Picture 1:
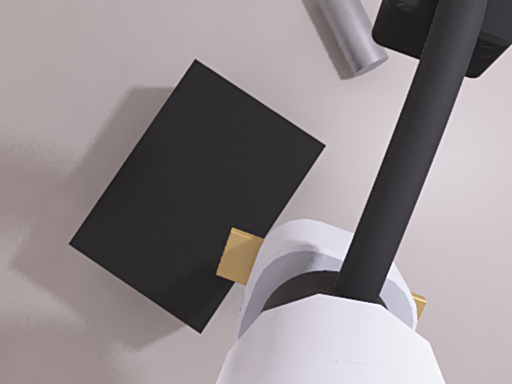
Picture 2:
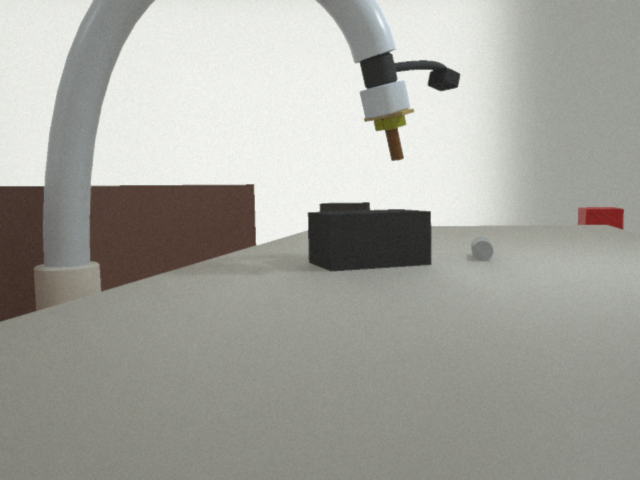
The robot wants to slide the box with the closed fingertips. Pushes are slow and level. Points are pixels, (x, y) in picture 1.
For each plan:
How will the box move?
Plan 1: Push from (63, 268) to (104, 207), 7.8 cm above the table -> It slides, and turns clockwise by about 15° (seen from above).
